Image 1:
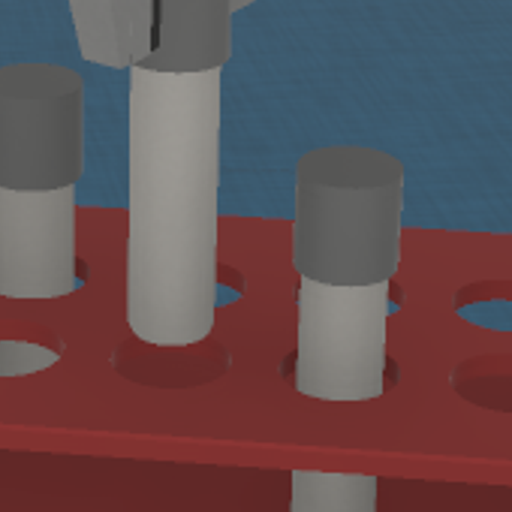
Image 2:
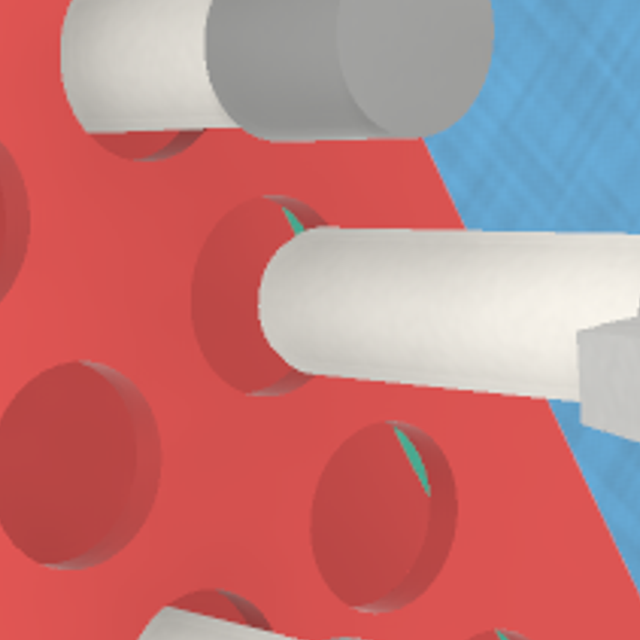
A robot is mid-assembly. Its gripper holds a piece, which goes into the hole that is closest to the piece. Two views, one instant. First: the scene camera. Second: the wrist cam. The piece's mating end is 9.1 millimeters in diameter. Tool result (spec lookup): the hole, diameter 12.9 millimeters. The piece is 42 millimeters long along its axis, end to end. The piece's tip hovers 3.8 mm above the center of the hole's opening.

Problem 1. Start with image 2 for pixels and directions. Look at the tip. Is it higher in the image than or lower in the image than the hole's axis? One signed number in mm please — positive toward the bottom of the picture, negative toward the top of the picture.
0.1

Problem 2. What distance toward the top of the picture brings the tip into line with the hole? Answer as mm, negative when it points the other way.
0.1
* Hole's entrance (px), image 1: (171, 358)
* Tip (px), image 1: (170, 327)
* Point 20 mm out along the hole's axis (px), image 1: (174, 187)
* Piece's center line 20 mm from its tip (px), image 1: (174, 153)
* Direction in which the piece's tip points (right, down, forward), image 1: [-0.03, 0.93, 0.38]
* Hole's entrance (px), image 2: (271, 296)
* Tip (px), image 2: (310, 300)
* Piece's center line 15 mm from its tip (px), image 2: (484, 311)
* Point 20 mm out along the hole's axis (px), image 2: (500, 310)
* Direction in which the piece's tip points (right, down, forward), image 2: [-0.47, -0.09, 0.88]
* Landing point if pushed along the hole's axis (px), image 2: (271, 297)
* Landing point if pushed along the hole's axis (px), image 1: (170, 358)

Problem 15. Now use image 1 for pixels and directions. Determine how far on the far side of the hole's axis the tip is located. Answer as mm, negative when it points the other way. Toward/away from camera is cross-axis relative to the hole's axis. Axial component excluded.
0.1
